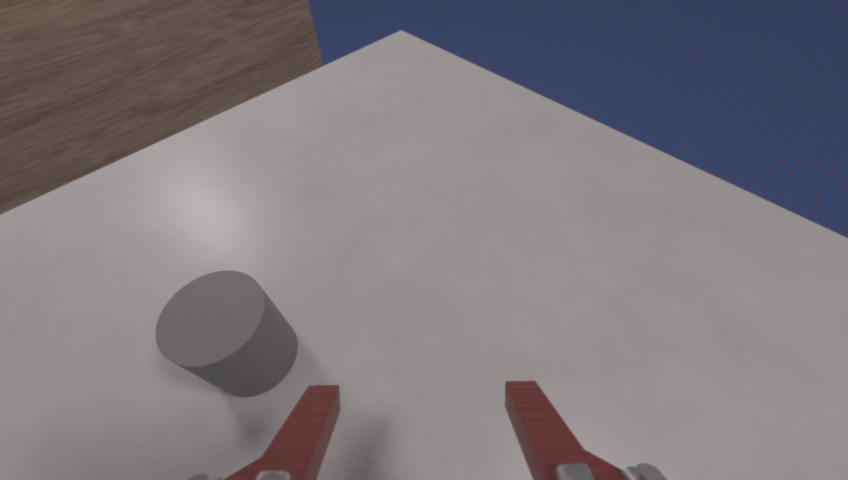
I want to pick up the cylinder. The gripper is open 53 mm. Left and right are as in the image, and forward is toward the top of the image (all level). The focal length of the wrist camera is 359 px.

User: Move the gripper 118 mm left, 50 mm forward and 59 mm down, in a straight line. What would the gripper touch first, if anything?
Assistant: The cylinder
